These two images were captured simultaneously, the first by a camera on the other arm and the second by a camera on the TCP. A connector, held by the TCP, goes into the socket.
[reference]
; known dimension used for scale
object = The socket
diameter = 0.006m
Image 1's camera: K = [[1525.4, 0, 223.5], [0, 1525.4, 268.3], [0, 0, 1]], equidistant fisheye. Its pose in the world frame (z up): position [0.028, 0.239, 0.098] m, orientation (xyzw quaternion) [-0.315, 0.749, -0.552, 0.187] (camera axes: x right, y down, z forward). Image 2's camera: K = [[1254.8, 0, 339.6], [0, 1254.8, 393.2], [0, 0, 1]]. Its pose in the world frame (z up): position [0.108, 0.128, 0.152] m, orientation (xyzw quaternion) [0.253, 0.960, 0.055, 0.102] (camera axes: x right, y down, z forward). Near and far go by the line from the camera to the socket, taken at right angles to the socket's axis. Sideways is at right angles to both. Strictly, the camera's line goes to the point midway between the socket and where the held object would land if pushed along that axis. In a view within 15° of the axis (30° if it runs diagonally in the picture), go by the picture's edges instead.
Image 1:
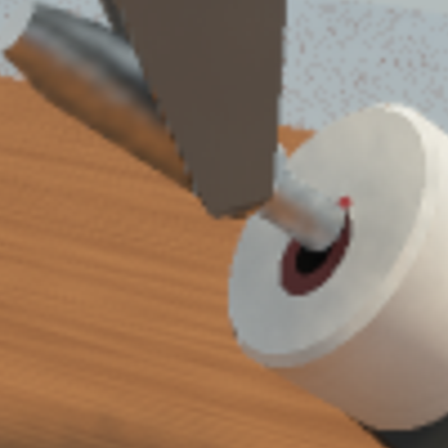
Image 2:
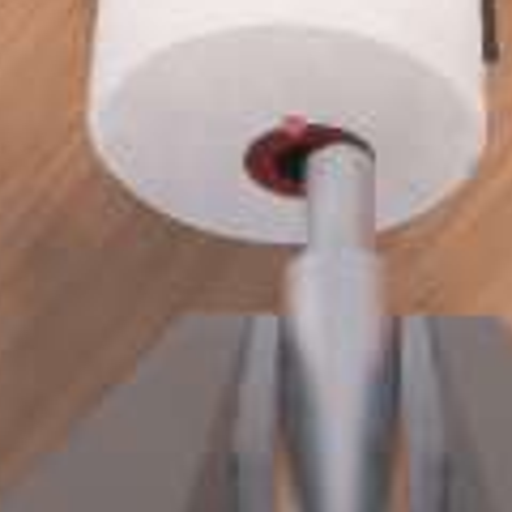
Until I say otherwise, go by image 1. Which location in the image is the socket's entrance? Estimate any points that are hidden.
(315, 250)
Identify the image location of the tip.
(331, 231)
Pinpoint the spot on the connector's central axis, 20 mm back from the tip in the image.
(188, 137)
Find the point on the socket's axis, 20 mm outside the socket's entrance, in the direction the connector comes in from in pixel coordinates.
(174, 160)
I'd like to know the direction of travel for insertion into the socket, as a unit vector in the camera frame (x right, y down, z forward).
[0.74, 0.45, 0.50]
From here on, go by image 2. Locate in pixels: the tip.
(340, 157)
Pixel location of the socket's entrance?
(310, 163)
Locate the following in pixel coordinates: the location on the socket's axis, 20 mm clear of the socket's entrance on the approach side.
(307, 383)
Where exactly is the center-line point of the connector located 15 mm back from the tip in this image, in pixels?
(340, 325)
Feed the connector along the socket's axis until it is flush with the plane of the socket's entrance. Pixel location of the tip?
(340, 140)
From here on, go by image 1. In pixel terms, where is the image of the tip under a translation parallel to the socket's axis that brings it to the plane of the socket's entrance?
(341, 238)
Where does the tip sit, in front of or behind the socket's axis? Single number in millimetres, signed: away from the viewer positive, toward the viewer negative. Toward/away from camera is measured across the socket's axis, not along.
-3.1
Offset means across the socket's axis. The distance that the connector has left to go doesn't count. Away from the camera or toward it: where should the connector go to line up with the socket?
Away from it
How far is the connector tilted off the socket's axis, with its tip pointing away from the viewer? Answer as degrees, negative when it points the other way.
0
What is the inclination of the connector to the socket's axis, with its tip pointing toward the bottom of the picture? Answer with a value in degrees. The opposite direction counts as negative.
0
